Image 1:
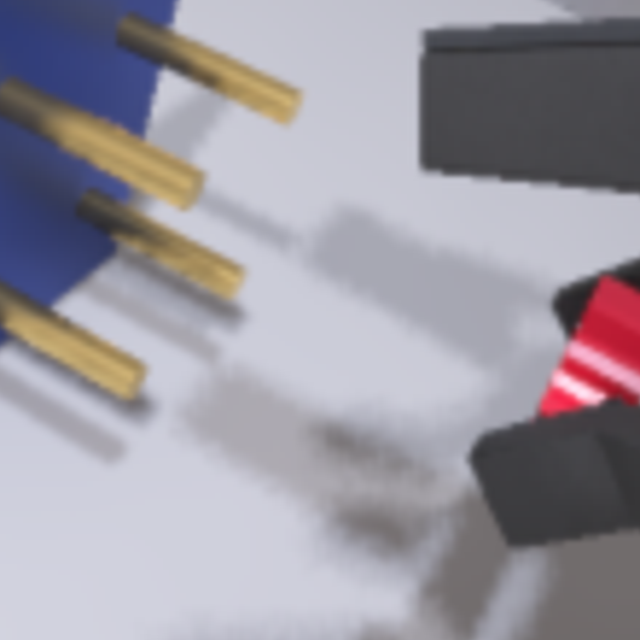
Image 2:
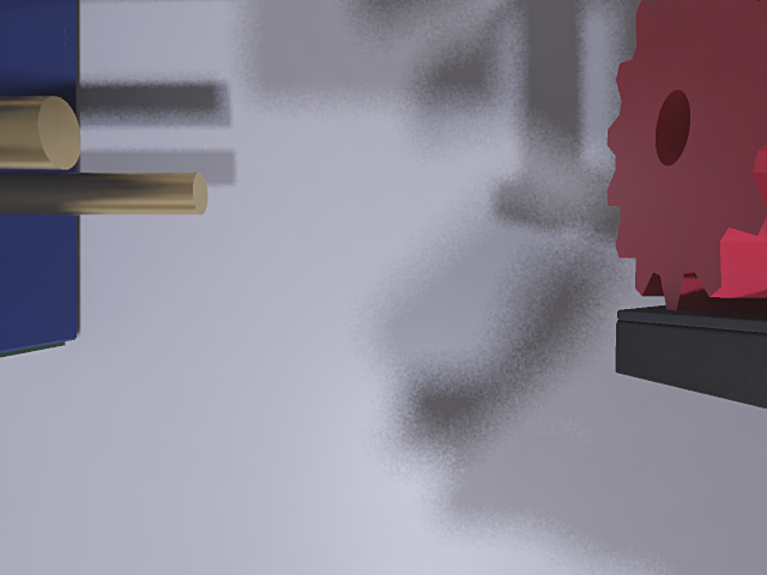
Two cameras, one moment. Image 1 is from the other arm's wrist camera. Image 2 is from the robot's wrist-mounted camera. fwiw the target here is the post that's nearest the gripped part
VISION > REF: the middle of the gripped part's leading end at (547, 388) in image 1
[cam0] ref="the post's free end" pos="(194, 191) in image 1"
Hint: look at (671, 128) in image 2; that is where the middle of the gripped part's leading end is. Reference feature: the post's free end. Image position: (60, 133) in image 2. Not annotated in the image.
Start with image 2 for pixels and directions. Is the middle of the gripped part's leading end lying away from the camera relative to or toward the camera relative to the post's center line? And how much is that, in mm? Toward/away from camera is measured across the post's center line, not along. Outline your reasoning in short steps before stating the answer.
Image 2: leading end at (671, 128), post at (60, 133)
Image 1: leading end at (547, 388), post at (194, 191)
Let g be the gap along the axis, d the offset away from image 2's camera, and s the offset downward in image 2
s ≈ -0.3 mm
In image 2 it looks 74.0 mm out along the axis: 0.86 g + 0.51 d = 74.0
In image 1 it looks 1.6 mm across the axis (down is positive): 0.68 d + 0.74 s = 1.6
Solving: g = 84.5 mm, d = 2.7 mm
So: 2.7 mm away

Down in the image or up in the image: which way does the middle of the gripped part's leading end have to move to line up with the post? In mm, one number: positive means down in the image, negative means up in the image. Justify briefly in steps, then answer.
Leading end at (671, 128), post at (60, 133)
Gap along the axis ≈ 84.6 mm
Pushed straight on, it lands at (71, 131)
Its miss has a component of 2.3 px up in the image
Scale that way ≈ 7.43 px/mm
Offset = 2.3 / 7.43 = 0.3 mm
So: 0.3
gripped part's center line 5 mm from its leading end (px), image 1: (569, 400)
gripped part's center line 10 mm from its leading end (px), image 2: (745, 128)
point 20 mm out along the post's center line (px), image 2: (203, 132)
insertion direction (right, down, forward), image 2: [-1.00, -0.01, 0.03]
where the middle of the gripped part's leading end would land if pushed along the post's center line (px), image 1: (193, 199)

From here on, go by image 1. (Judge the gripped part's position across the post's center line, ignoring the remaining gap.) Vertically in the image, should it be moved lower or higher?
Higher

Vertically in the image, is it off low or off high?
Low
